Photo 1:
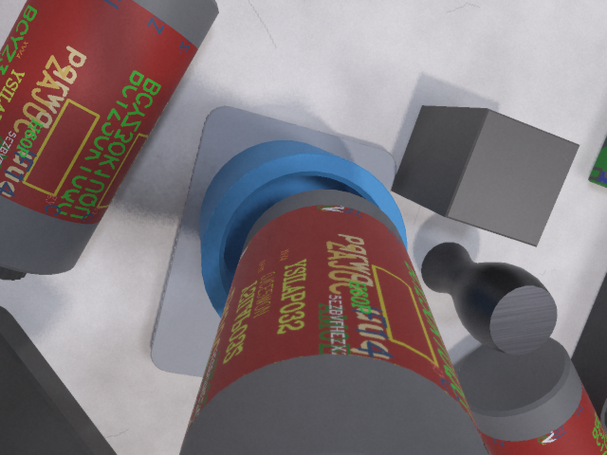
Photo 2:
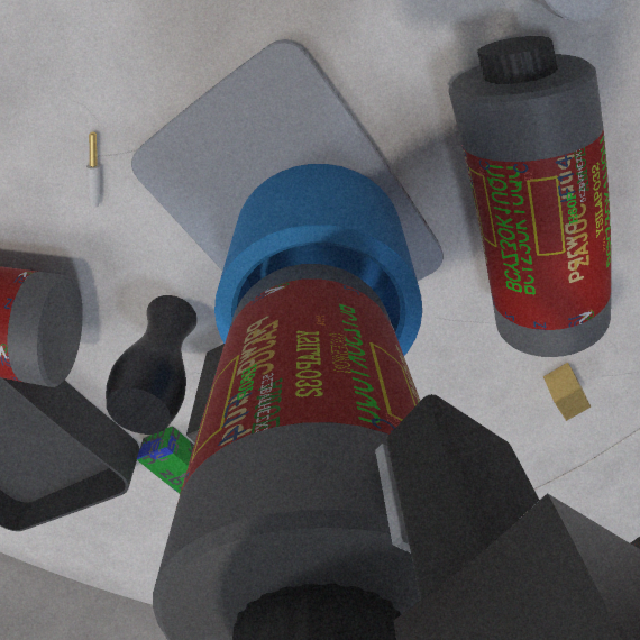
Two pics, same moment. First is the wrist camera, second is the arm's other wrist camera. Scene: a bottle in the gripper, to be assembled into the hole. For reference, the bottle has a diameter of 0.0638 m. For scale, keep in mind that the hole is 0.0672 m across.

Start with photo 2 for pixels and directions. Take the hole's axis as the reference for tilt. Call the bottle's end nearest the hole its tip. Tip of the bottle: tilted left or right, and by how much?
Left by 1.5°
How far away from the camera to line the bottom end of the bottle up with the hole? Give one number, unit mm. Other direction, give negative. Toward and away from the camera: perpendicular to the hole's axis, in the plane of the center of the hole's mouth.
-3
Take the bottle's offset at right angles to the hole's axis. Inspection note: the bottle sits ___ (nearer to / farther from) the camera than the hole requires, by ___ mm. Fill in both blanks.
Farther from, 3 mm
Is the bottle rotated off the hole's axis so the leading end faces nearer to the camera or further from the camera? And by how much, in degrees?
14.1° further
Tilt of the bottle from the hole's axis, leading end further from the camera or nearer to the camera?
Further
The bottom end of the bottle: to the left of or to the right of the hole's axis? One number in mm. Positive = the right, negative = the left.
-3
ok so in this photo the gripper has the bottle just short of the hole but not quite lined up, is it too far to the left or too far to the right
too far to the left
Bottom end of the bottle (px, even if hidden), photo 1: [323, 266]
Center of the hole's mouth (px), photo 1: [308, 258]
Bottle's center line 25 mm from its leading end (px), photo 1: [324, 297]
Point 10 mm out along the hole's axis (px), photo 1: [313, 266]
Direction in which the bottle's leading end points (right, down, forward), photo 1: [0.02, -0.36, 0.93]
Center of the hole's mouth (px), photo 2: [318, 319]
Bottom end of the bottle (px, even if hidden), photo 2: [310, 339]
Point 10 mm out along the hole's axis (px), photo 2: [318, 334]
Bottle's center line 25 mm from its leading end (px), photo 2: [311, 369]
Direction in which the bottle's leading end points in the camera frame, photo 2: [0.02, -0.36, 0.93]
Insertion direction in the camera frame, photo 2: [0.04, -0.58, 0.82]
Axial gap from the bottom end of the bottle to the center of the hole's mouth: 9 mm
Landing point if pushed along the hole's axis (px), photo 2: [311, 325]
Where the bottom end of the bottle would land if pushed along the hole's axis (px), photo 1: [318, 259]
